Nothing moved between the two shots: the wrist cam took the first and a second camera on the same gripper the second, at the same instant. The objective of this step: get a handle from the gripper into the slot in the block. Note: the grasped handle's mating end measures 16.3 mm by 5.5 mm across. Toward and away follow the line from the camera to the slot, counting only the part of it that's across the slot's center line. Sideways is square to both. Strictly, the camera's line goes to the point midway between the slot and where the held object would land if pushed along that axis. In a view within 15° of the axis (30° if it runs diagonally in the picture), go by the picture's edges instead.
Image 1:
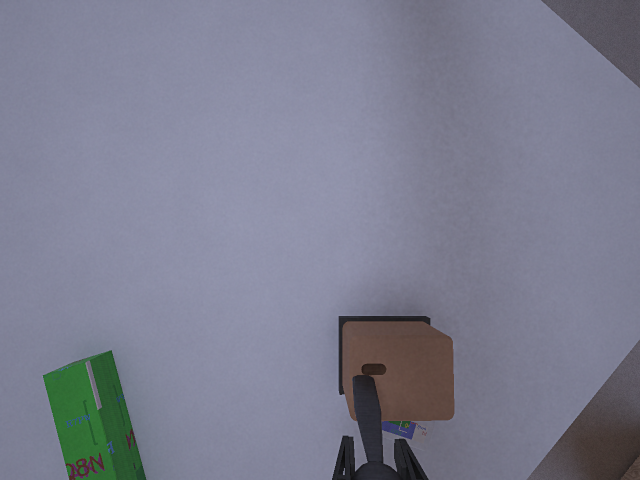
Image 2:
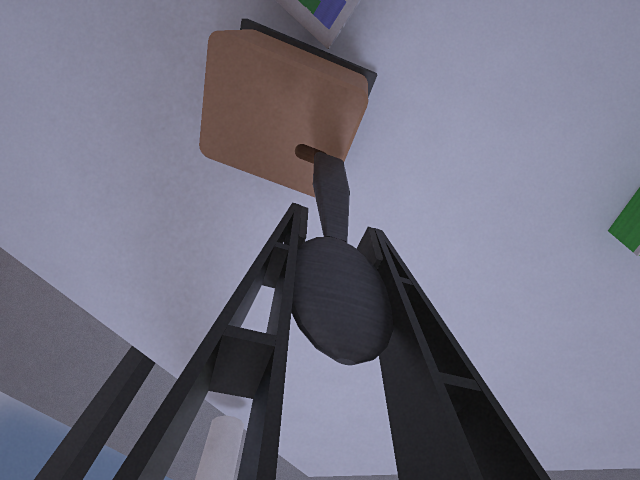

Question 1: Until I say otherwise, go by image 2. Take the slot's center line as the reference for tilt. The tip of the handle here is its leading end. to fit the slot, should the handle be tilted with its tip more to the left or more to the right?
right
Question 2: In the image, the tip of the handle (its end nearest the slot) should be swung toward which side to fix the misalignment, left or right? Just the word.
right
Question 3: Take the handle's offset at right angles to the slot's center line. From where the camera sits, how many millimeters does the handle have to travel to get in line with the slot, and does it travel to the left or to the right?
9.4 mm, to the left
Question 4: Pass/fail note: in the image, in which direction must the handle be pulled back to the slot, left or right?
Left
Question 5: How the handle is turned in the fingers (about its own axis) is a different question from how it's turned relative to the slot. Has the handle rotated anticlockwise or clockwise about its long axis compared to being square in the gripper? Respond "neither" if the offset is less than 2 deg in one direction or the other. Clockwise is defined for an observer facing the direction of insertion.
neither
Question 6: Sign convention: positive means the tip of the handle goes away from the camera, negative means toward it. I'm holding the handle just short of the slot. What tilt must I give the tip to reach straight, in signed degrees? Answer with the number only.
-5
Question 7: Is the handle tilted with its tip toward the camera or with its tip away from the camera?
It's tilted 5° with its tip away from the camera.
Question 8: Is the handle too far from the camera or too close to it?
Too close to the camera, by 3.8 mm.
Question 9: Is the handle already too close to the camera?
Yes
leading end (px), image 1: [362, 377]
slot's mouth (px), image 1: [373, 369]
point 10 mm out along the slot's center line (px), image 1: [376, 374]
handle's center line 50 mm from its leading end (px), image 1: [369, 420]
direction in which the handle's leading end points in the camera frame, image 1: [0.07, -0.03, 1.00]
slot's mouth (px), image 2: [311, 155]
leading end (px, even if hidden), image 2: [328, 158]
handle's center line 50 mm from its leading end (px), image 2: [332, 197]
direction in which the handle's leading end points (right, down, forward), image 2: [0.00, -0.54, 0.84]
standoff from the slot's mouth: 4.9 mm
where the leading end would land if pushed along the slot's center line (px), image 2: [329, 154]
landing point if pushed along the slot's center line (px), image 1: [361, 374]
